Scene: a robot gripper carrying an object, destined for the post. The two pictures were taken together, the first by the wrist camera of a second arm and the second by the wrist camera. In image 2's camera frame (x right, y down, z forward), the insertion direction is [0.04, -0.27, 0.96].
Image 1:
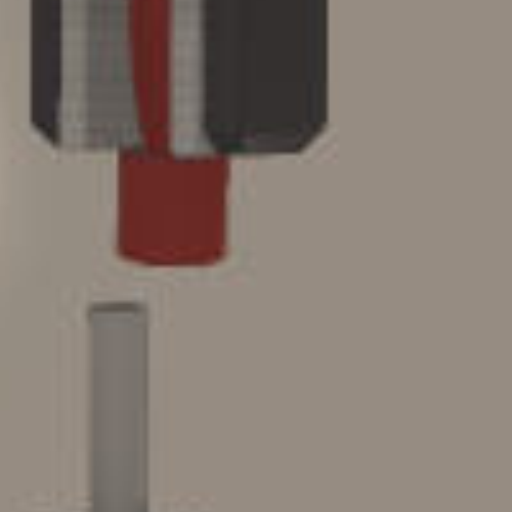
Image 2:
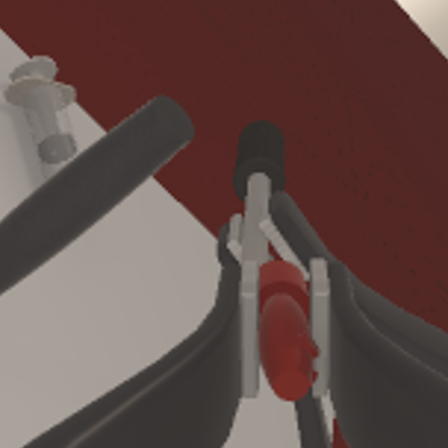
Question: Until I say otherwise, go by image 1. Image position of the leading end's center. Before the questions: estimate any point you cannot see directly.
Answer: (171, 256)
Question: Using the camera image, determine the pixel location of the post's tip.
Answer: (118, 307)
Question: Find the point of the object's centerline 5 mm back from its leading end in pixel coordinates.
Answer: (172, 198)
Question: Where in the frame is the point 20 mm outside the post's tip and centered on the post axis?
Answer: (115, 77)
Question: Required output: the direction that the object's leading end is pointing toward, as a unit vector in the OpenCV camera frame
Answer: [-0.01, 0.97, 0.24]
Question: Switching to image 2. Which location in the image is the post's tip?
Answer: (252, 283)
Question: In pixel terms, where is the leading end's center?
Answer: (277, 284)
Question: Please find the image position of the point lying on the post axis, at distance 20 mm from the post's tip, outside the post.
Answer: (249, 332)
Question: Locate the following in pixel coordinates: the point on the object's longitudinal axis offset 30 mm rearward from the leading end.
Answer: (289, 371)
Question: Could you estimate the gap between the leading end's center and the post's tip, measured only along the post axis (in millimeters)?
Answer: 4.7 mm
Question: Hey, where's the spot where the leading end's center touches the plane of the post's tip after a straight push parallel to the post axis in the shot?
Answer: (277, 274)
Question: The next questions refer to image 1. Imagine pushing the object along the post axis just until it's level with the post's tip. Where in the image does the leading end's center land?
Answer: (171, 309)
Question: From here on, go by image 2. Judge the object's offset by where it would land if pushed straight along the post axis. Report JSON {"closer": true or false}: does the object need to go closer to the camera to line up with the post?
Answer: {"closer": false}
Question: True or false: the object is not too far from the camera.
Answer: True
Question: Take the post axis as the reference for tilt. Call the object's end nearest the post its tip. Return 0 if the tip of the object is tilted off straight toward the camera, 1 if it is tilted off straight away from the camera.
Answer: 0
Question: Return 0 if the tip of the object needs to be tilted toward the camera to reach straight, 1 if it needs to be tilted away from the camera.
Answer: 1
